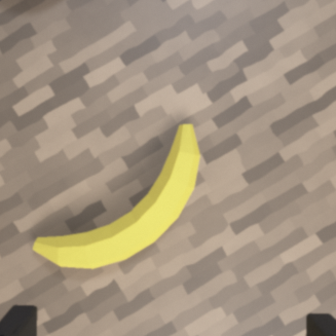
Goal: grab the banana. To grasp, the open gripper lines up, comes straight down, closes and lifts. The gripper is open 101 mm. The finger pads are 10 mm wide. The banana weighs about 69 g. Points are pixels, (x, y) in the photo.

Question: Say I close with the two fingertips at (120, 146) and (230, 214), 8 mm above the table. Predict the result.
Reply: It's held firmly, and lifts cleanly.
